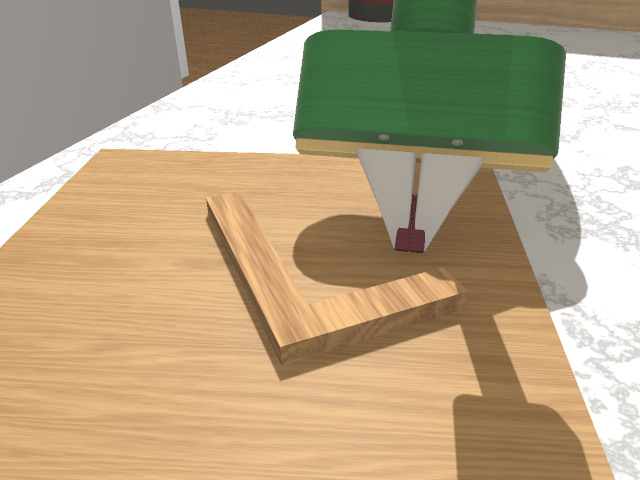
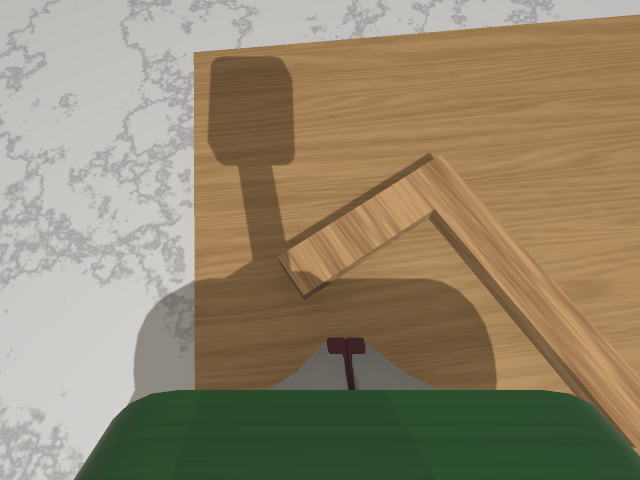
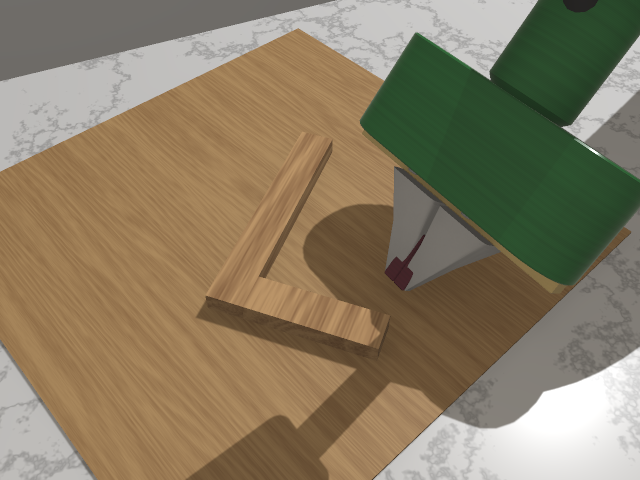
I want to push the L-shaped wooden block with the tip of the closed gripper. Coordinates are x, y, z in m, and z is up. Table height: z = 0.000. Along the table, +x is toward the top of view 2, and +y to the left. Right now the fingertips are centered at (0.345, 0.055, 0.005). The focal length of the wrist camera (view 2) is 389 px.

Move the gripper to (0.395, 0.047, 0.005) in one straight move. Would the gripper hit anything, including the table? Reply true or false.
true

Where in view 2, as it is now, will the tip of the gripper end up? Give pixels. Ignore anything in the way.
(362, 222)

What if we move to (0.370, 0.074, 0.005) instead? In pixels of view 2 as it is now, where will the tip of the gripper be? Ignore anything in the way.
(296, 279)

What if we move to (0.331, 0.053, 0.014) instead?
(354, 383)
